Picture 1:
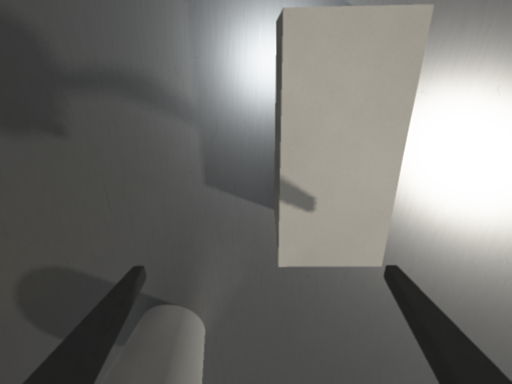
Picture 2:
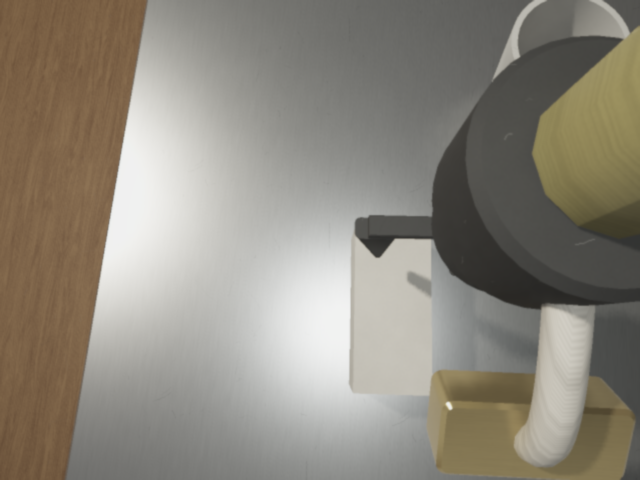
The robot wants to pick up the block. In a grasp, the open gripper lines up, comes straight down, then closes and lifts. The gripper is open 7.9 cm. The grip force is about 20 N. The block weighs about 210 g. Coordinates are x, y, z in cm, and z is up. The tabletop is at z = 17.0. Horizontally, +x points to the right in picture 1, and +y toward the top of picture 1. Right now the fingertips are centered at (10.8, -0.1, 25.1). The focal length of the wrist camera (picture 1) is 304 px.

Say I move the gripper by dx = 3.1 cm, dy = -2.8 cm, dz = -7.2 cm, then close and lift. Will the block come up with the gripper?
No

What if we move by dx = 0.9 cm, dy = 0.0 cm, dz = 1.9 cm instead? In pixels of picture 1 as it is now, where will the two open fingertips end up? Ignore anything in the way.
(154, 316) and (442, 317)

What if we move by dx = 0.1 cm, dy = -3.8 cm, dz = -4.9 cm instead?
(190, 267) and (339, 266)
